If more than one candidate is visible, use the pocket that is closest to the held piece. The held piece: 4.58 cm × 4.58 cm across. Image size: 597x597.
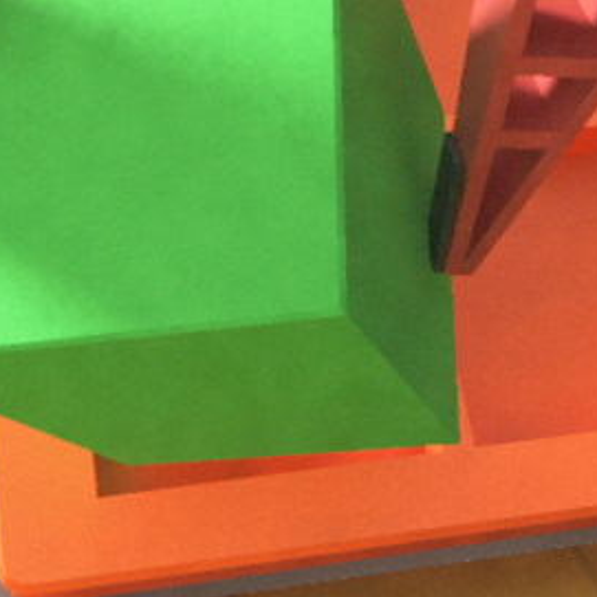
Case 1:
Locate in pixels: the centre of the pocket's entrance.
(245, 313)
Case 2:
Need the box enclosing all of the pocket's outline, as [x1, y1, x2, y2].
[61, 149, 442, 498]
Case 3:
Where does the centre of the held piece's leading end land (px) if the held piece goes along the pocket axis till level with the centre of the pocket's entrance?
(276, 330)
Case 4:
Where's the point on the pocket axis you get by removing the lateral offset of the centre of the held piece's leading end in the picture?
(251, 274)
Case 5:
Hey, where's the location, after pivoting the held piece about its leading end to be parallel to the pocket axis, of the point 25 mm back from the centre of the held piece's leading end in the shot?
(305, 206)
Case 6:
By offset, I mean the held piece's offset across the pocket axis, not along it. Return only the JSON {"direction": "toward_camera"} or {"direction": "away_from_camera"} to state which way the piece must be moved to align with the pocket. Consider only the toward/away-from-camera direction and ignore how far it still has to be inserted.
{"direction": "away_from_camera"}
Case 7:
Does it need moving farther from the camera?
Yes.
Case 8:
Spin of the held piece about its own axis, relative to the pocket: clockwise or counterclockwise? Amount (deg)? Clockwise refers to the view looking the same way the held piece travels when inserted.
9 degrees clockwise
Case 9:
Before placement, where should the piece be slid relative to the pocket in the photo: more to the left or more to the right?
It should be slid more to the left.
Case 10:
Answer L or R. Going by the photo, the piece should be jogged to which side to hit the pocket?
L
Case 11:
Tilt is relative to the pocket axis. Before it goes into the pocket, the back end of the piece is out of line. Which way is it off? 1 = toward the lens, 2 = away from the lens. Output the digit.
1
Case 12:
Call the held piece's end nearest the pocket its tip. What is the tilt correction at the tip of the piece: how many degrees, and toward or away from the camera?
9° toward the camera
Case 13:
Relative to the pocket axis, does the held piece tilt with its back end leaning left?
yes
